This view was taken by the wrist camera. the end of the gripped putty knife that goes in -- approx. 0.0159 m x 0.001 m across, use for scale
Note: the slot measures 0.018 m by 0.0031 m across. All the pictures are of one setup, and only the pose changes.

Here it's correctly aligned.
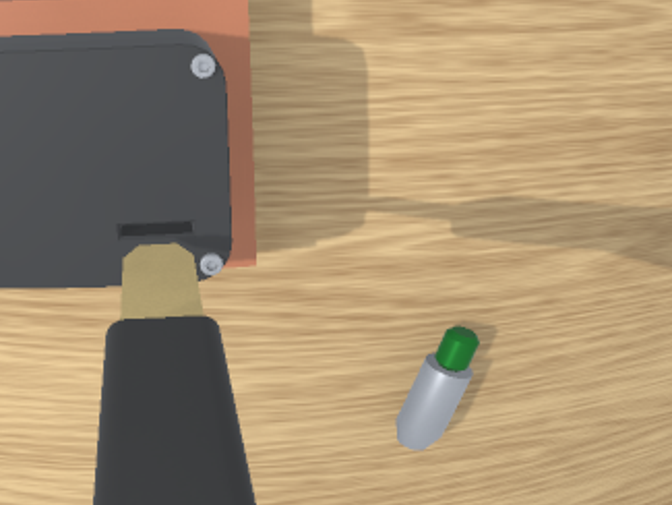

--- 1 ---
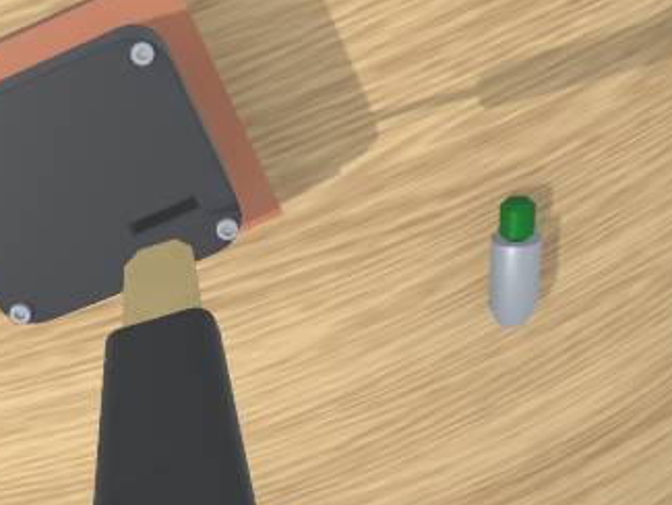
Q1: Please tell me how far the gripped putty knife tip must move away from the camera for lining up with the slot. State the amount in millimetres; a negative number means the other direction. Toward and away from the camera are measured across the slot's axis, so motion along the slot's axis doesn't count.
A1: -1
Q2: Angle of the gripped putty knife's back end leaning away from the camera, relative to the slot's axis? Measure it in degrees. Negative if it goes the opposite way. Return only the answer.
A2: 0
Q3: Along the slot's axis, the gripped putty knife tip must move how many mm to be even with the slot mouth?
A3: 17 mm
